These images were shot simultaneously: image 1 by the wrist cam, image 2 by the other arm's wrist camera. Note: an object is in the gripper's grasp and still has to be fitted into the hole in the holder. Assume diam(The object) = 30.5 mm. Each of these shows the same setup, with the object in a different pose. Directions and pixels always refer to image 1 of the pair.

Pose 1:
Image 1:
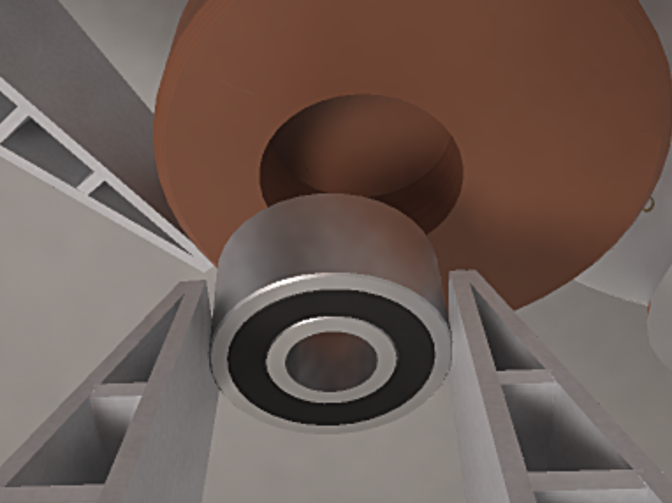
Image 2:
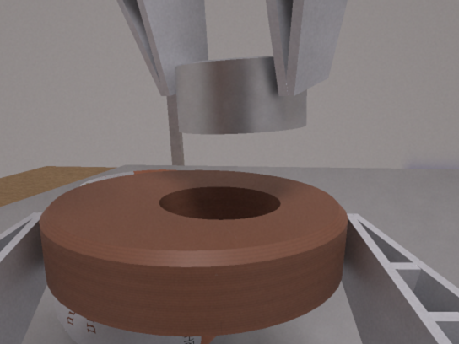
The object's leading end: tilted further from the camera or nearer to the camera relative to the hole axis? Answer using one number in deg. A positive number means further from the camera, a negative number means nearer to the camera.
2
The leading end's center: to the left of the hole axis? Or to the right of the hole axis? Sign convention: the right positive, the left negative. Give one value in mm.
-5
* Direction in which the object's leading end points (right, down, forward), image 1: [-0.04, -0.65, 0.76]

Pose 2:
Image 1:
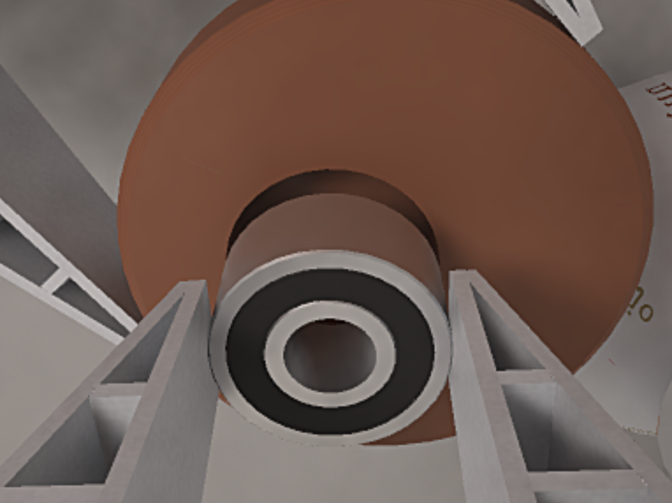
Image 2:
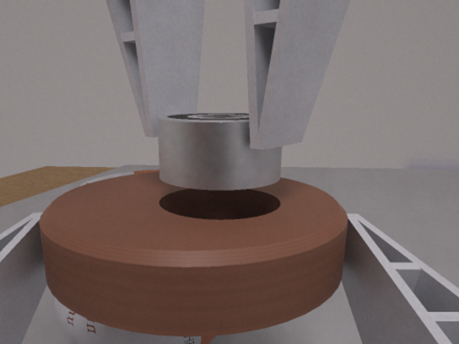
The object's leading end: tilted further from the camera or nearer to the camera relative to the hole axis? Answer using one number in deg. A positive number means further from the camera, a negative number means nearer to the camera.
0
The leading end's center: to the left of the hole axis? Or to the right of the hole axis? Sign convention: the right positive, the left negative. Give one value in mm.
0
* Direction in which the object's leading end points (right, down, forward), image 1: [0.01, -0.49, 0.87]

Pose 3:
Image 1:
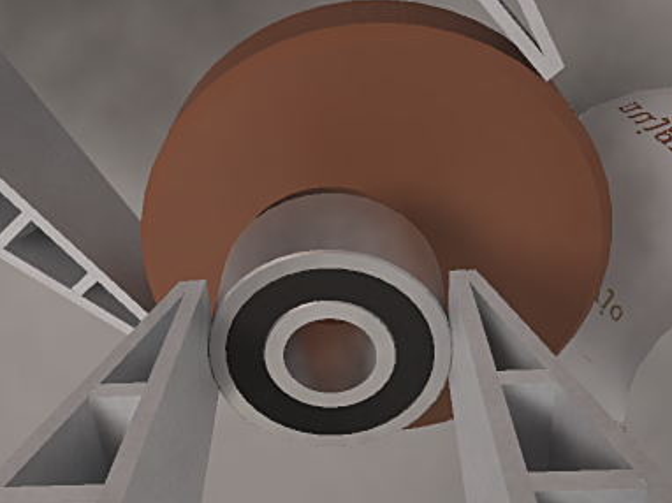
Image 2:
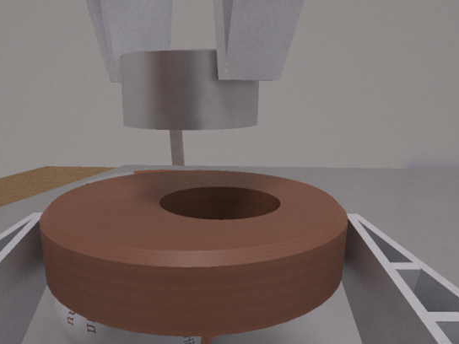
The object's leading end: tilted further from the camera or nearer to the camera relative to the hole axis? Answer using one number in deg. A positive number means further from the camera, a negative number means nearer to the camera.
0
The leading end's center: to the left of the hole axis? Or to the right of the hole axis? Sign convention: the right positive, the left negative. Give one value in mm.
0
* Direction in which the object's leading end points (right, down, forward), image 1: [0.01, -0.49, 0.87]

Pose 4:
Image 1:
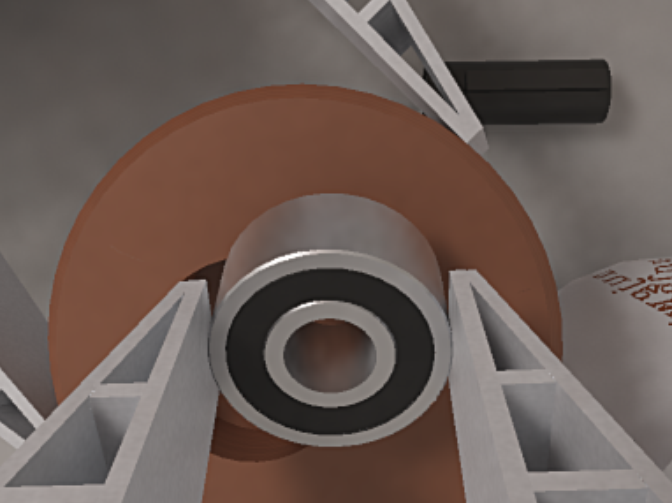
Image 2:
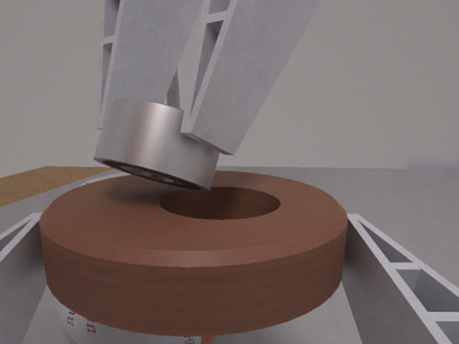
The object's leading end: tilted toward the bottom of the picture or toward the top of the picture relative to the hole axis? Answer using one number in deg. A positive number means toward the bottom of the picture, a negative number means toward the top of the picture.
-24
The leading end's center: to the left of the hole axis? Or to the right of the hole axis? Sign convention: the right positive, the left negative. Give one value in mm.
13
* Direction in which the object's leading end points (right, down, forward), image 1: [0.01, -0.49, 0.87]

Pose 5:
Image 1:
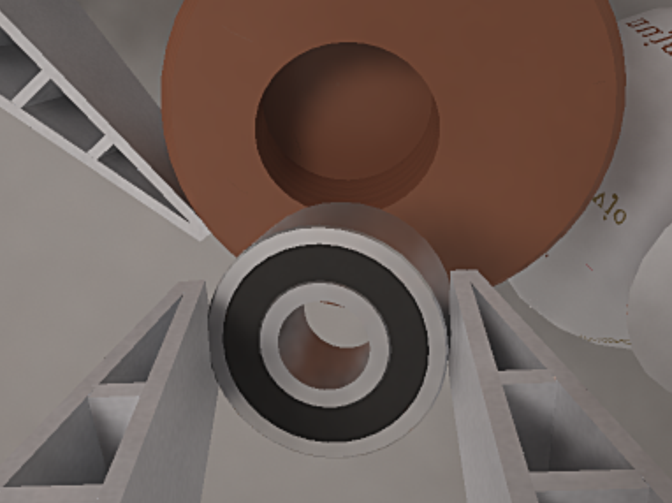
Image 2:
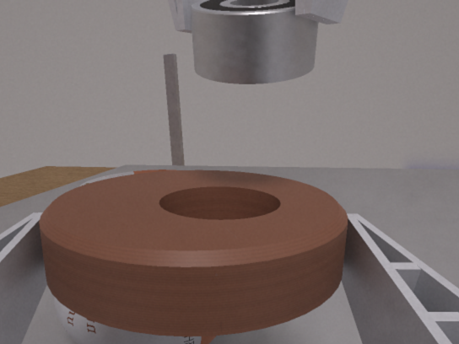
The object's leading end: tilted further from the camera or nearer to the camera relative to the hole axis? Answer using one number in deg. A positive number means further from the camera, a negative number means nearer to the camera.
16
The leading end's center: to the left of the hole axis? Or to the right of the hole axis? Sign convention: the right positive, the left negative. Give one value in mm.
0
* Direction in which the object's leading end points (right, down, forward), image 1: [0.19, -0.23, 0.96]

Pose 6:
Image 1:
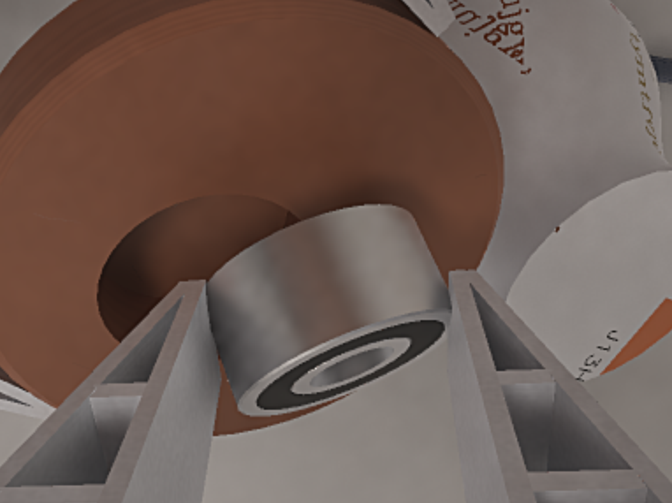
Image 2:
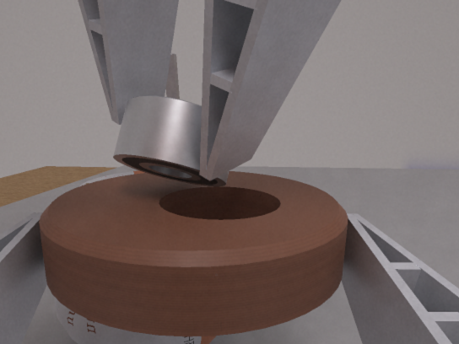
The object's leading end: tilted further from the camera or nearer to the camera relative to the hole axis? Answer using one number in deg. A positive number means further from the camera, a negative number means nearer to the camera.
-25
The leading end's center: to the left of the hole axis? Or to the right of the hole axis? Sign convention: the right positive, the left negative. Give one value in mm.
13
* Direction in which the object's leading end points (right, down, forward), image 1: [-0.37, -0.85, 0.37]
